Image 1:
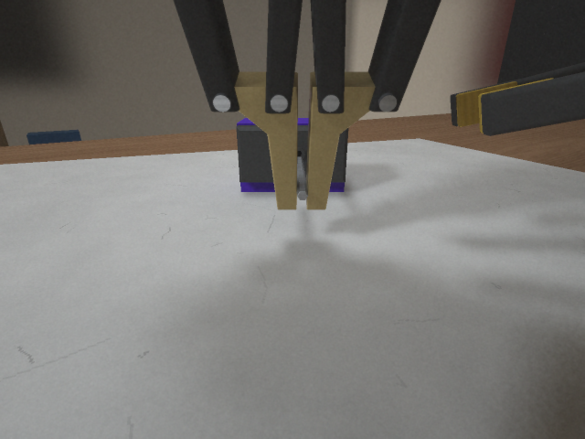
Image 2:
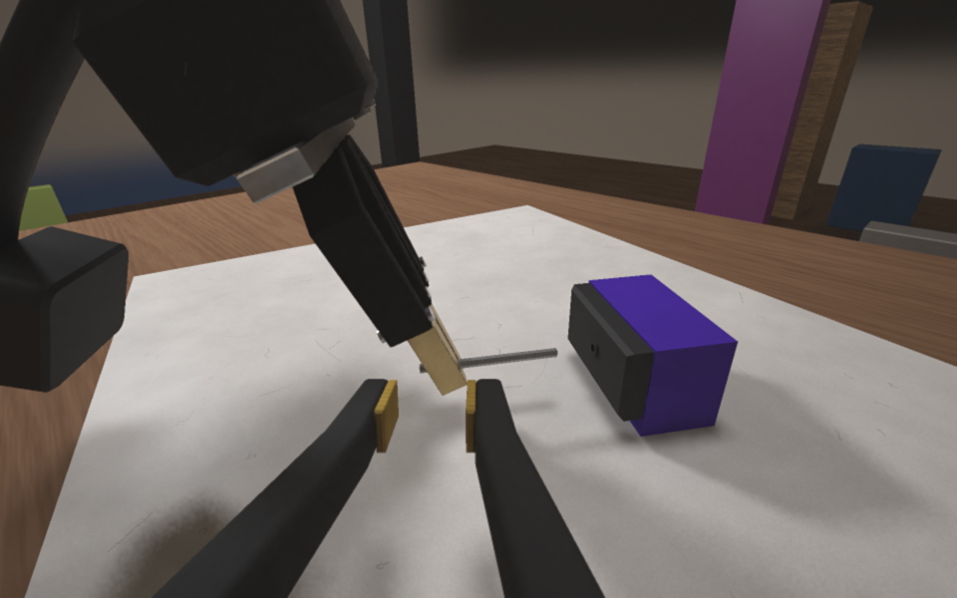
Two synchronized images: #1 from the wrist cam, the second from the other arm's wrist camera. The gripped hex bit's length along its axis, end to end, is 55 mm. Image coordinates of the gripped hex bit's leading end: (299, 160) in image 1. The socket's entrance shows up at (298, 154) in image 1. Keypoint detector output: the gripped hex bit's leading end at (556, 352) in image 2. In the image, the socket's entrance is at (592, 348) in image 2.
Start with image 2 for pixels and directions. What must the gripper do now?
It's lined up and straight, so guide it straight in.
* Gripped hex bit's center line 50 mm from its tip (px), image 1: (302, 191)
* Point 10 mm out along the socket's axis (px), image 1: (298, 158)
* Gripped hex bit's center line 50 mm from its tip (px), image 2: (432, 367)
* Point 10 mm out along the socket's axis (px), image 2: (569, 350)
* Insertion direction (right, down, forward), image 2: [0.99, -0.10, 0.14]
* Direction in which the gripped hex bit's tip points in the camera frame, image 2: [0.99, -0.10, 0.14]
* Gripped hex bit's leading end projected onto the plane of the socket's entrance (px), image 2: (592, 348)
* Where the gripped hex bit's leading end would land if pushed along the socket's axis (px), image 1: (298, 154)
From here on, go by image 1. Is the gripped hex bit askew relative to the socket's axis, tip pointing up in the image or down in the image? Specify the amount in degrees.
0°
